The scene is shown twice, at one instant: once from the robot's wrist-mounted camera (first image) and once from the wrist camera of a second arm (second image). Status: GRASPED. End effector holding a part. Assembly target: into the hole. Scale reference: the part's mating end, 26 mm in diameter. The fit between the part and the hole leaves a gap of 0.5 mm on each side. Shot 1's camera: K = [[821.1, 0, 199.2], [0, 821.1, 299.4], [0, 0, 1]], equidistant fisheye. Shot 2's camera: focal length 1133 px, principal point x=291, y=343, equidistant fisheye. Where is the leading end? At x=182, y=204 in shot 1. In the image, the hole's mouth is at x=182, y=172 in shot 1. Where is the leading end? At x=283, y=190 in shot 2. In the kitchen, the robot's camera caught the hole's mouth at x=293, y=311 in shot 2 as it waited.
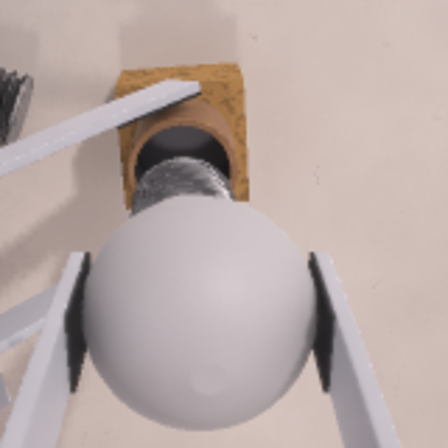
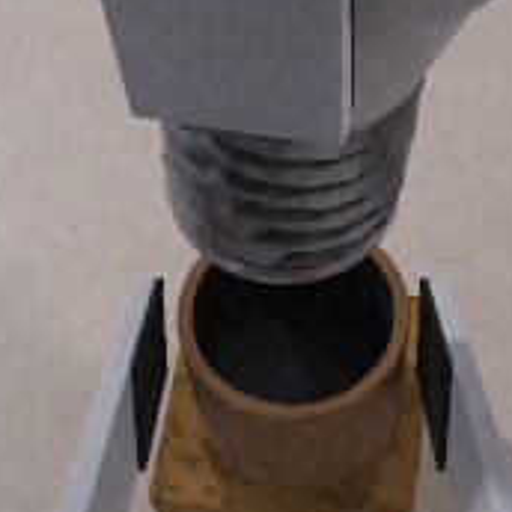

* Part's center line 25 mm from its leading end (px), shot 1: x=189, y=247
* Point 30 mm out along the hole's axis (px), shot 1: x=182, y=207
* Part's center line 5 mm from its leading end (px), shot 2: x=284, y=163
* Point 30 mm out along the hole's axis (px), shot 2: x=285, y=187
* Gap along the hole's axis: 29.0 mm
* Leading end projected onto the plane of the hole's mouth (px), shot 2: x=290, y=310
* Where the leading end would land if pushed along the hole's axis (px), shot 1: x=183, y=170
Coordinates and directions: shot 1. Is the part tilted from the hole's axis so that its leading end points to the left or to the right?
Left
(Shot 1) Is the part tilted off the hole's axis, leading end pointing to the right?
No
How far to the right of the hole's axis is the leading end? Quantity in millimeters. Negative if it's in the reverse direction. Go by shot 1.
0.1
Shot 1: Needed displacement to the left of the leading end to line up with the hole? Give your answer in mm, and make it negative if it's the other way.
0.1
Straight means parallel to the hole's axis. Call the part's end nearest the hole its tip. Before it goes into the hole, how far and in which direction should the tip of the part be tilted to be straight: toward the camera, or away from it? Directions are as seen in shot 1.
3° away from the camera
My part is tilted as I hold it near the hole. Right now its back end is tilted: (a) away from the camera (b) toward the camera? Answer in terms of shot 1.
a
